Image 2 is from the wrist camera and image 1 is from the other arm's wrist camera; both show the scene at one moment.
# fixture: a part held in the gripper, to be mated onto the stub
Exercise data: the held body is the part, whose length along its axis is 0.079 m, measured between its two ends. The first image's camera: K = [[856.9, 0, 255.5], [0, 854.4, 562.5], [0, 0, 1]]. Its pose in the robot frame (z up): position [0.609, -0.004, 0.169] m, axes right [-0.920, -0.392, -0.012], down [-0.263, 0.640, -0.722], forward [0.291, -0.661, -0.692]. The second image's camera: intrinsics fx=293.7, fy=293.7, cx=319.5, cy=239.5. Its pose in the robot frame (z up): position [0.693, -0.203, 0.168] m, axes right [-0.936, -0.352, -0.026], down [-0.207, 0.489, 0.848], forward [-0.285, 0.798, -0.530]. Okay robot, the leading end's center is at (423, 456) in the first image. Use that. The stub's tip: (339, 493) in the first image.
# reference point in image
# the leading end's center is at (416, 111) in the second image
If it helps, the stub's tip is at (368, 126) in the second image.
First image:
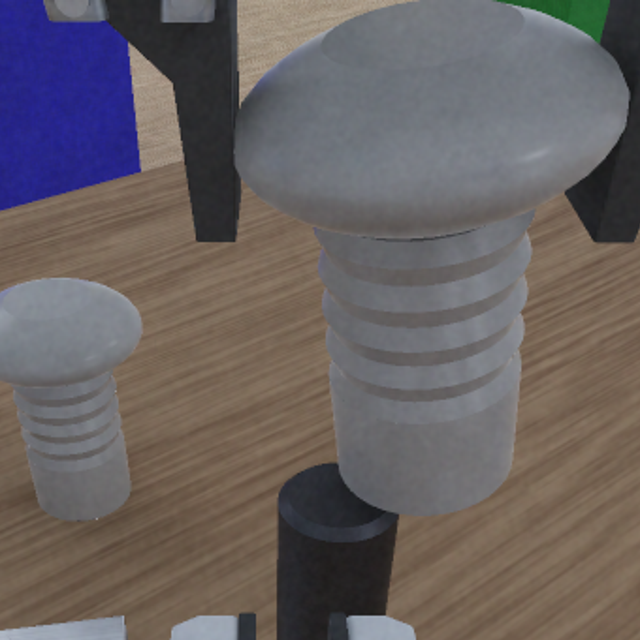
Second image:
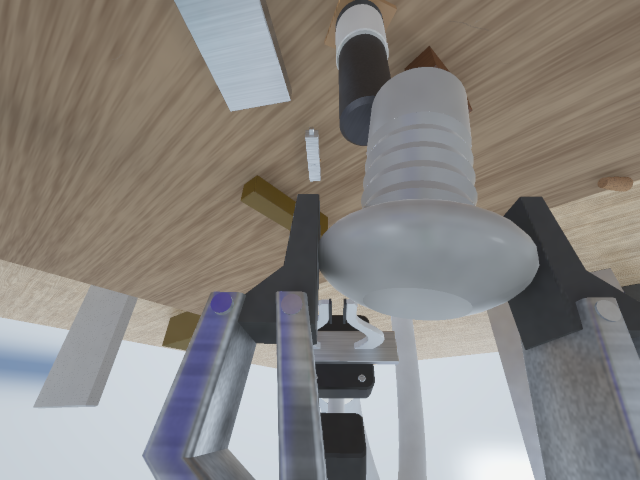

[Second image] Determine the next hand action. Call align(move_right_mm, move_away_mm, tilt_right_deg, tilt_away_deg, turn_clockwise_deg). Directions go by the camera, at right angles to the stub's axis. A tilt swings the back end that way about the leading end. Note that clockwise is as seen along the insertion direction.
align(-19.6, 3.0, 9, -1, 0)
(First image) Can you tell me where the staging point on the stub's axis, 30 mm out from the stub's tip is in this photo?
(348, 363)
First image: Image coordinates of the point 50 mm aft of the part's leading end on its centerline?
(421, 226)
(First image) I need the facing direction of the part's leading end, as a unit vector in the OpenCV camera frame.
[0.15, 0.67, 0.73]
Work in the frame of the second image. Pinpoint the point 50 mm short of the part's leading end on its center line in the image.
(415, 217)
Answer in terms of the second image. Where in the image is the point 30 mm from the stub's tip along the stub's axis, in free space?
(373, 177)
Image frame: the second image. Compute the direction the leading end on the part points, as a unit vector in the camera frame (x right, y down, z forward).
[0.16, -0.87, 0.46]
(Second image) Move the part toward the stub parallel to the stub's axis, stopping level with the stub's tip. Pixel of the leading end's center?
(415, 106)
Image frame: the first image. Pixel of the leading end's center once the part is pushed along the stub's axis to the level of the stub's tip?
(422, 467)
